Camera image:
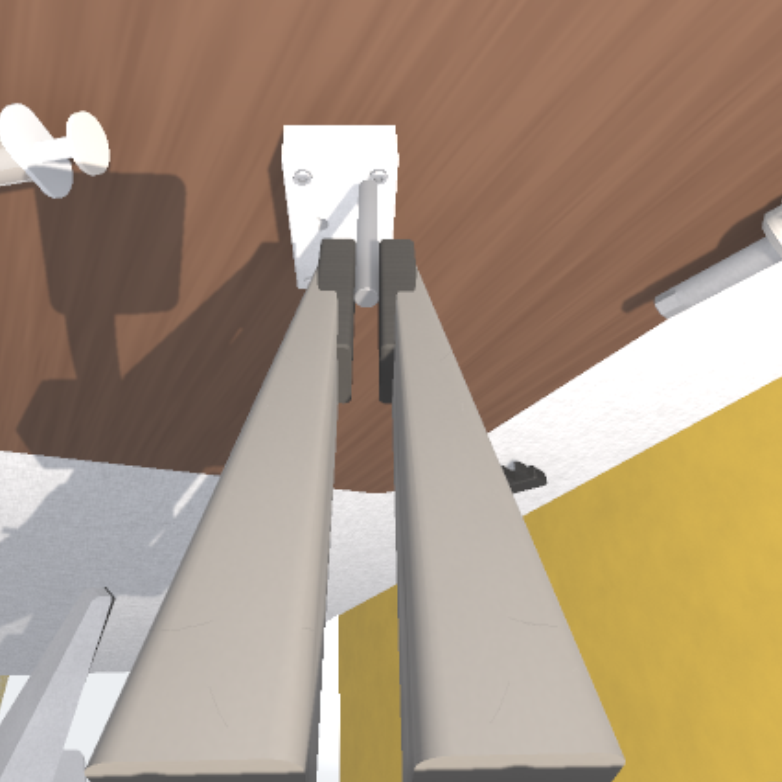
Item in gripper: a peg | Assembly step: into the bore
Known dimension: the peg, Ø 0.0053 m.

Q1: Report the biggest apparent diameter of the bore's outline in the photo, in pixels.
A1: 20 px
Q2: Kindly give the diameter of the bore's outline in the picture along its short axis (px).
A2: 13 px
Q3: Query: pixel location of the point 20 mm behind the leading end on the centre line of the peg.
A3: (367, 226)
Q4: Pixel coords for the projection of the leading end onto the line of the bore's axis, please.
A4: (318, 240)
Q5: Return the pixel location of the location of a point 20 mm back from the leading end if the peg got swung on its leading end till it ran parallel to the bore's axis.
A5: (371, 242)
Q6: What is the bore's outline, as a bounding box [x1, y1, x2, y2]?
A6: [308, 217, 328, 230]
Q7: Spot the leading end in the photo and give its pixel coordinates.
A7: (368, 187)
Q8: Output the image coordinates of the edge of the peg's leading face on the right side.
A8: (377, 187)
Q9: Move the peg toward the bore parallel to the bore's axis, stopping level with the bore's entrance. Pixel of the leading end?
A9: (367, 170)
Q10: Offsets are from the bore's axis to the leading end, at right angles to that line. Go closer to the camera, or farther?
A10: Farther.
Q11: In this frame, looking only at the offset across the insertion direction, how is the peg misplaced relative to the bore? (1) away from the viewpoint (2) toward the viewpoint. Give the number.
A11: 2
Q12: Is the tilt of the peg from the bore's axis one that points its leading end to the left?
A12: no
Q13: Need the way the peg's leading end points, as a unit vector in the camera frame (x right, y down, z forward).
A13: [-0.02, -0.56, 0.82]
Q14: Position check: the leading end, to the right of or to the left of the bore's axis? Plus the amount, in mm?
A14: right, 14.6 mm
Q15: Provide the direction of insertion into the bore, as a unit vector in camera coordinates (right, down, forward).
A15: [-0.06, -0.77, 0.64]
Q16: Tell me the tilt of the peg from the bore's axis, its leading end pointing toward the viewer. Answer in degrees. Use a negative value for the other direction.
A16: -16.0
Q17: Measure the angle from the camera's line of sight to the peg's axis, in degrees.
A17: 29.2°
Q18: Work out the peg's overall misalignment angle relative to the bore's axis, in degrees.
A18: 16.2°
